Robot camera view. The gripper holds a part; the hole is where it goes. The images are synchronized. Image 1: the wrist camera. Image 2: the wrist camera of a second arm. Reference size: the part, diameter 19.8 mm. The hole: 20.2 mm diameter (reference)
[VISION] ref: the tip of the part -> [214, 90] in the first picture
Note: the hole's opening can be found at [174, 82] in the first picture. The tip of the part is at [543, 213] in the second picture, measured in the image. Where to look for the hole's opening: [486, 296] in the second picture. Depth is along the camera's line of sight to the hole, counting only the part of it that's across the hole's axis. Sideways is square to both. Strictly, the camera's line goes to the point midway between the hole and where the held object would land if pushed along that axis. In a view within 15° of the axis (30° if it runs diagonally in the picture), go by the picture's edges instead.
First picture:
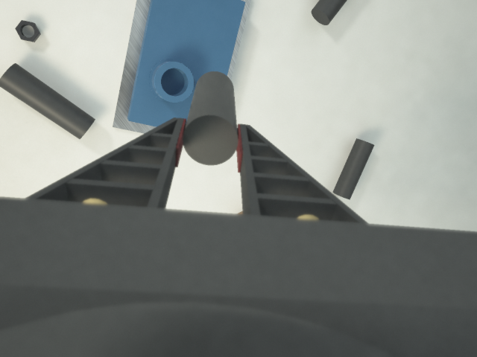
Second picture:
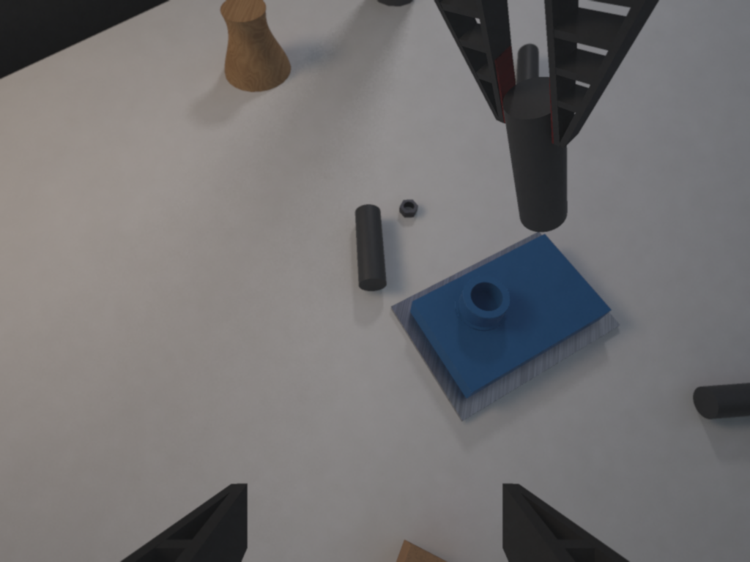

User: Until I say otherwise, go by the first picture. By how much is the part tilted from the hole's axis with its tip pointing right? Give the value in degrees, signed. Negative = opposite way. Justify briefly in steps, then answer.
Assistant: Tip at [214, 90]
50 mm back along its center line: [211, 127]
If it were straight, that would be at [251, 98]
The difference has a component of 36.9 px left
At about 2.44 px/mm, that's 36.9 / 2.44 = 15.1 mm
Its tail end leans asin(15.1 / 50) = 18° that way, so its tip points right
Answer: 18
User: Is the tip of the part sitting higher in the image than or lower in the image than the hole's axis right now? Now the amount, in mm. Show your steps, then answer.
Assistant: Tip at [214, 90], hole at [174, 82]
Gap along the axis ≈ 90.9 mm
Pushed straight in, it lands at [180, 83]
Its miss has a component of 0.9 px down in the image
Scale that way ≈ 1.39 px/mm
Offset = 0.9 / 1.39 = 0.6 mm
Answer: 0.6 mm lower
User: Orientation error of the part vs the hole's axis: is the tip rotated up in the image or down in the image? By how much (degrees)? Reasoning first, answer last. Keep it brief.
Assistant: Tip at [214, 90]
50 mm back along its center line: [211, 127]
If it were straight, that would be at [251, 98]
The difference has a component of 28.4 px down in the image
At about 2.59 px/mm, that's 28.4 / 2.59 = 11.0 mm
Its tail end leans asin(11.0 / 50) = 13° that way, so its tip points up in the image
Answer: 13° up
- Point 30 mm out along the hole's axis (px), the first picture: [182, 84]
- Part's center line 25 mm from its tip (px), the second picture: [540, 175]
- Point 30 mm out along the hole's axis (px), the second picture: [499, 273]
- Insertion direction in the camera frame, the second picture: [-0.02, 0.47, 0.88]
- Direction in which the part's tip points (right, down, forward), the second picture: [0.35, 0.49, 0.80]
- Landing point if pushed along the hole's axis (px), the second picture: [491, 301]
